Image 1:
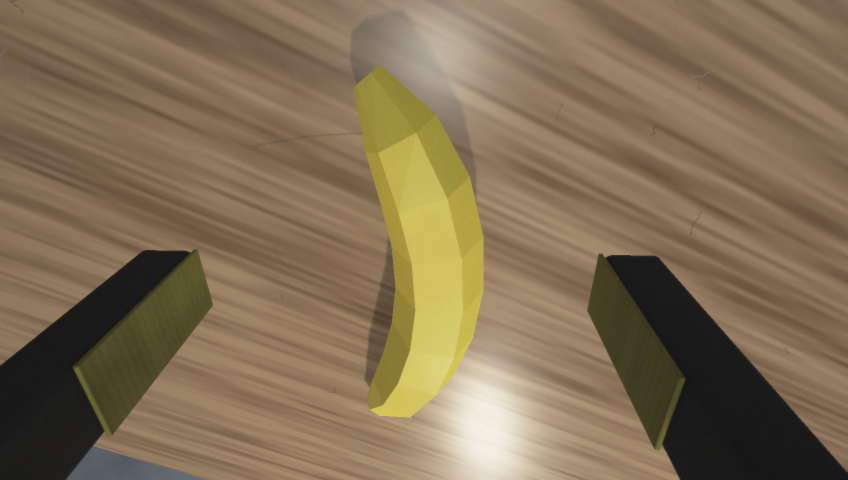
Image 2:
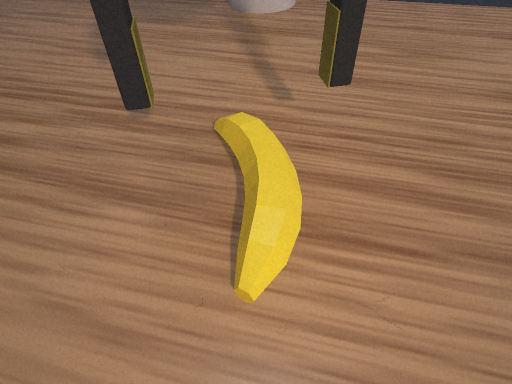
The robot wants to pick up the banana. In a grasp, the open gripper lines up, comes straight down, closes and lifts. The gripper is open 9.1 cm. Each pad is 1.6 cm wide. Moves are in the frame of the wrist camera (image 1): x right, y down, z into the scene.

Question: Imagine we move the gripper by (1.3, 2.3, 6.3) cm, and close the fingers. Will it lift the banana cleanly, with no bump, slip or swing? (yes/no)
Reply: yes
